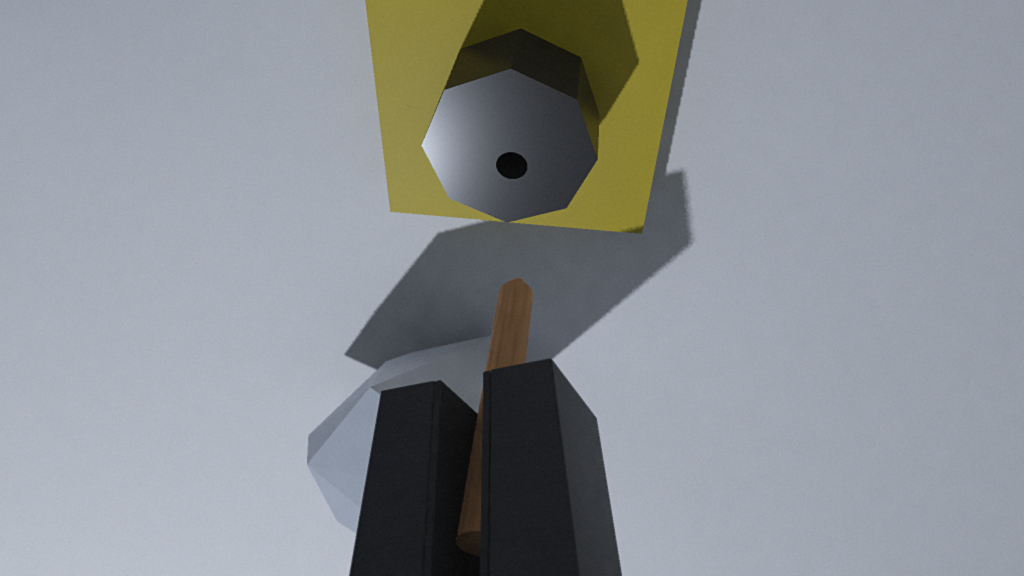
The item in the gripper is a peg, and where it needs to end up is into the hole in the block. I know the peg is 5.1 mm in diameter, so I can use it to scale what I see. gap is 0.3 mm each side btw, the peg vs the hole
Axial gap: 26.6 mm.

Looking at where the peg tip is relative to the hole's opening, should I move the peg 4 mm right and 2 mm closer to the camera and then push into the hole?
Not yet. That move goes the wrong way. Swing the peg's tail end 2° farther from the camera, pivoting on its leading end. Shift the peg 4 mm left and 2 mm closer to the camera. Then slide it straight in.
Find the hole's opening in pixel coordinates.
(511, 165)
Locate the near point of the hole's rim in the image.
(513, 152)
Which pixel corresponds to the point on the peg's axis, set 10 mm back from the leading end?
(511, 327)
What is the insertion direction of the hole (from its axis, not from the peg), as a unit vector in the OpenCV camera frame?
[0.12, -0.68, 0.72]
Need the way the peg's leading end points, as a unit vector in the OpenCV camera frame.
[0.11, -0.66, 0.75]
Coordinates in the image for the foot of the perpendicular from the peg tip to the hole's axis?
(491, 265)
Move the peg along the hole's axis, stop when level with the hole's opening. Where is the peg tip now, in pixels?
(533, 179)
